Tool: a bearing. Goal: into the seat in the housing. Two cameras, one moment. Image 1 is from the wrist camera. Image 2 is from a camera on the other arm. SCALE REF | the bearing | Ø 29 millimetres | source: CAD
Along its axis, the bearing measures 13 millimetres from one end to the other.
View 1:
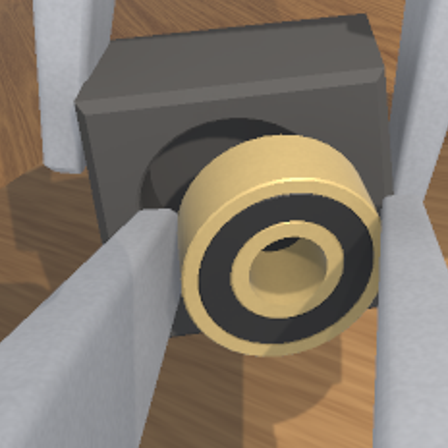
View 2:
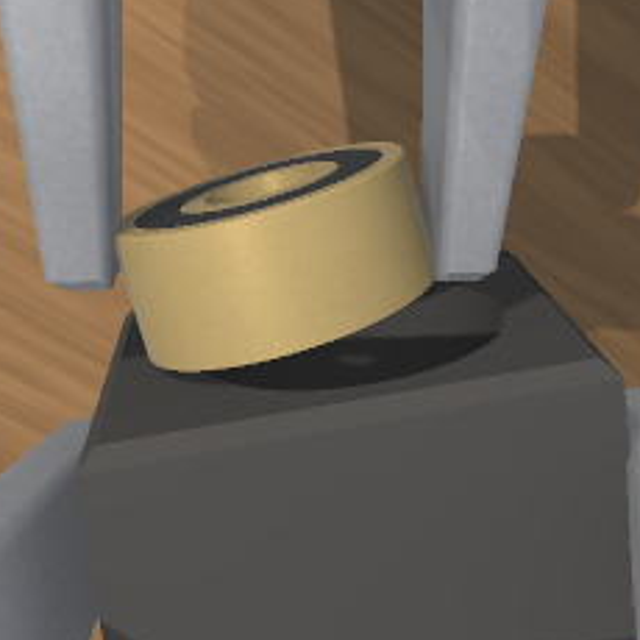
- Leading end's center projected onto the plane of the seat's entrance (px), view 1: [274, 209]
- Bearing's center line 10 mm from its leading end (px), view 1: [285, 259]
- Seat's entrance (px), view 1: [237, 207]
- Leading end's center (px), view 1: [274, 220]
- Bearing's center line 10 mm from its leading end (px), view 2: [267, 211]
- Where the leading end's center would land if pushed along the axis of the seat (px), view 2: [299, 336]
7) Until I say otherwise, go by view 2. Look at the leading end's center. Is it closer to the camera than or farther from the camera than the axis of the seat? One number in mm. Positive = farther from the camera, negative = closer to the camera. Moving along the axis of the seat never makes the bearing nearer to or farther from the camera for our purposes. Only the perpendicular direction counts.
1.2
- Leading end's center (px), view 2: [295, 307]
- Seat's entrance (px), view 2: [356, 331]
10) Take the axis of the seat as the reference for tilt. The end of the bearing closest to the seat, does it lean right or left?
It leans right.
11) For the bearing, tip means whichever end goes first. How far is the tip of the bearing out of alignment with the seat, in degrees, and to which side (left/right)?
8 degrees, right
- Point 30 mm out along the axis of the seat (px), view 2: [318, 29]
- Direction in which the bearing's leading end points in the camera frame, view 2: [0.24, 0.95, 0.18]
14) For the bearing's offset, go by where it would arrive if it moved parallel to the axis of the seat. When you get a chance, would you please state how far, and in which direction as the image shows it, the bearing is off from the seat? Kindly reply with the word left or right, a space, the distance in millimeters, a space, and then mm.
left 5.6 mm
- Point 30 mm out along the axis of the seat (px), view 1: [229, 341]
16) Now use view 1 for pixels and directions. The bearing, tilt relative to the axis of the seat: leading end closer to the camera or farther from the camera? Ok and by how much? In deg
0°
